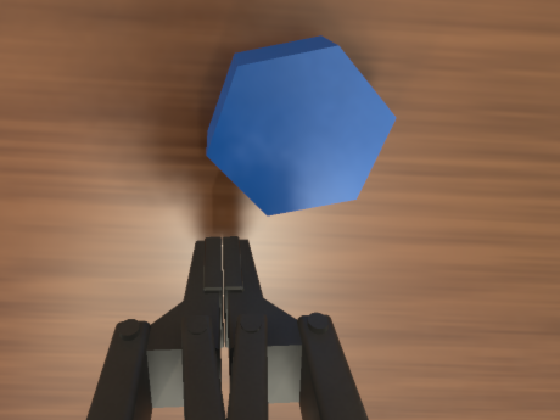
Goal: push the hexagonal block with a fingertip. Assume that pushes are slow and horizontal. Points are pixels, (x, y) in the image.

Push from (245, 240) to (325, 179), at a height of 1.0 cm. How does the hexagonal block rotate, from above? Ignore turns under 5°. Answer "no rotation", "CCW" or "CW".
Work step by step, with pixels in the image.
In the image, it goes mostly right.
The center of mass is at (294, 125).
The push's line passes below the center of mass.
Pushing right, below the center of mass, turns it counterclockwise.
Answer: CCW
